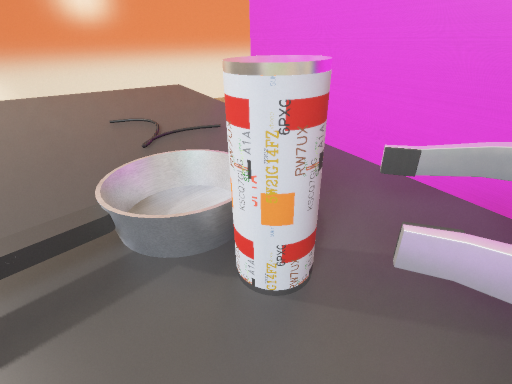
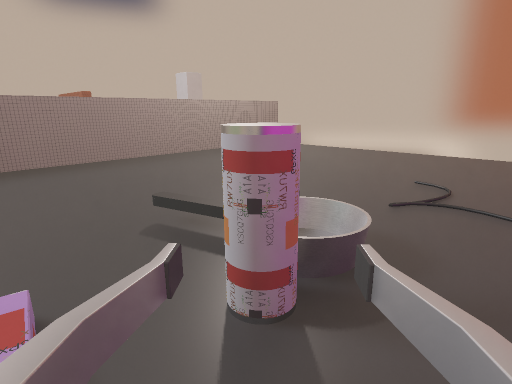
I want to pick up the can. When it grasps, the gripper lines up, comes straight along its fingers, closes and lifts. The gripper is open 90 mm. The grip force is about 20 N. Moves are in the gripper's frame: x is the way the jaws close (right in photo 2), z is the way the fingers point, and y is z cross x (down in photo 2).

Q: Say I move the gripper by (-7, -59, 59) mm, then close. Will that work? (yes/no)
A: yes

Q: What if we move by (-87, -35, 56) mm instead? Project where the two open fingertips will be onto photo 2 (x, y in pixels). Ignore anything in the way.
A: (75, 173) and (205, 173)

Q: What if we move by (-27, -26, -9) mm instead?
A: (118, 217) and (306, 218)

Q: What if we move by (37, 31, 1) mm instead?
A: (254, 310) and (420, 313)

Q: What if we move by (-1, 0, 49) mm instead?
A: (200, 226) and (333, 227)

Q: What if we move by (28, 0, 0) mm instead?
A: (235, 260) and (410, 261)

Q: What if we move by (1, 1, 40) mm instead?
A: (199, 233) and (339, 234)
